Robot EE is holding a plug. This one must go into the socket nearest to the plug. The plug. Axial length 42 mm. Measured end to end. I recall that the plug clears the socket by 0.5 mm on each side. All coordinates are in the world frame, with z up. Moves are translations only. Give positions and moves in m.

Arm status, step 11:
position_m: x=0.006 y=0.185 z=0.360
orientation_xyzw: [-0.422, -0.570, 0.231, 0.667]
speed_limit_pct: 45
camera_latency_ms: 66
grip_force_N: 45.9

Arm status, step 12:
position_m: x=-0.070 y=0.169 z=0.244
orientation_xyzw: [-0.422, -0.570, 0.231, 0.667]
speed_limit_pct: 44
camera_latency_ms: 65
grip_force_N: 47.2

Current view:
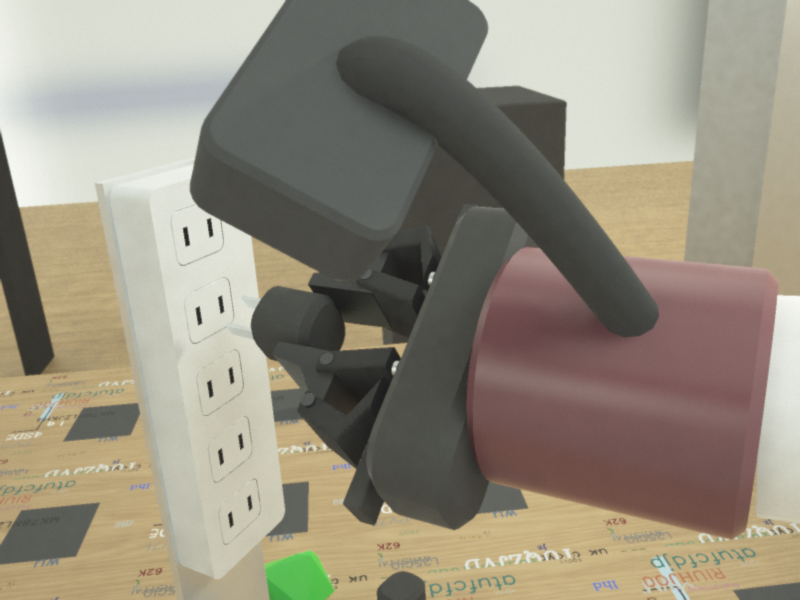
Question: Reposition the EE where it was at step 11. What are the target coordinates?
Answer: x=0.006 y=0.185 z=0.360

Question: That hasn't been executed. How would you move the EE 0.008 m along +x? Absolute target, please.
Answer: x=-0.062 y=0.169 z=0.244
